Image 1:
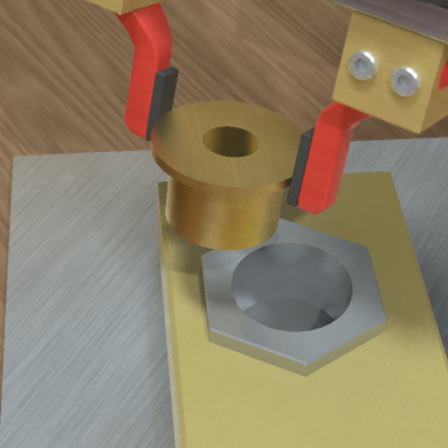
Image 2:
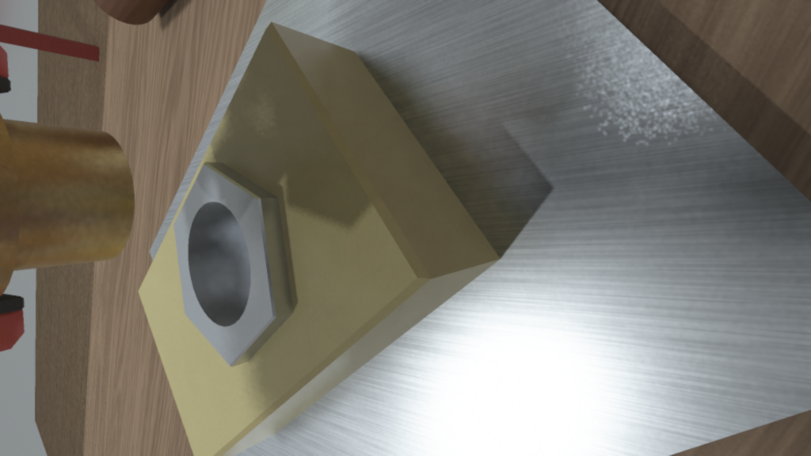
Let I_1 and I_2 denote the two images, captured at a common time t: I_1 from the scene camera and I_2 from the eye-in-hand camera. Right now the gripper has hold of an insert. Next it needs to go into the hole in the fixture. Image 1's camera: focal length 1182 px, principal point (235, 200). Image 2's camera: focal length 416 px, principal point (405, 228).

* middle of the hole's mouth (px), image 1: (291, 285)
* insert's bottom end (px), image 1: (222, 215)
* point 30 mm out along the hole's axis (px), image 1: (301, 180)
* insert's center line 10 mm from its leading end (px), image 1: (227, 175)
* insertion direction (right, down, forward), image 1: [-0.03, 0.73, 0.68]
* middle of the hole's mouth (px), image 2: (216, 264)
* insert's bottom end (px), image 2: (100, 196)
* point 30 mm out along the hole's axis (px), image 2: (21, 291)
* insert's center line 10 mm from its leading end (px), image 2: (28, 196)
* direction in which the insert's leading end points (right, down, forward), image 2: [0.51, -0.06, 0.86]
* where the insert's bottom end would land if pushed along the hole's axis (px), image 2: (198, 195)
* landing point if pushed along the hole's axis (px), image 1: (220, 274)

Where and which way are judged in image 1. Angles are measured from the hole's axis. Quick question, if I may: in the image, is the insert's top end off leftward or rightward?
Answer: It is off 4° rightward.

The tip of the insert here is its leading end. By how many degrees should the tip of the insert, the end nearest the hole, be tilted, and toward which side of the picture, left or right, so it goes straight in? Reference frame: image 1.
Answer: 4° to the right

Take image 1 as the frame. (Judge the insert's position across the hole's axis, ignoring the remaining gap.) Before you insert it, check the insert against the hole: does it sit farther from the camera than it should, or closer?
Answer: Farther

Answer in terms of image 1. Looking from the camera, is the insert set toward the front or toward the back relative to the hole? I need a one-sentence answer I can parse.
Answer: It is set toward the back.

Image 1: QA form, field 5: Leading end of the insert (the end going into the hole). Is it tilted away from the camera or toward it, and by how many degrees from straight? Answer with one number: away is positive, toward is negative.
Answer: -8°

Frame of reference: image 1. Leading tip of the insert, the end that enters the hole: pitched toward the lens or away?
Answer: Toward the lens

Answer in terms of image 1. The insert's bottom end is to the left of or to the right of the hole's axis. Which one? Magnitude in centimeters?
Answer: 1.55 cm left

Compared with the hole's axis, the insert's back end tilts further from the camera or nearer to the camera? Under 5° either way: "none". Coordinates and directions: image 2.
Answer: nearer

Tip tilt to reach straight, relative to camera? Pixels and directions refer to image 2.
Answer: 9° toward the camera.
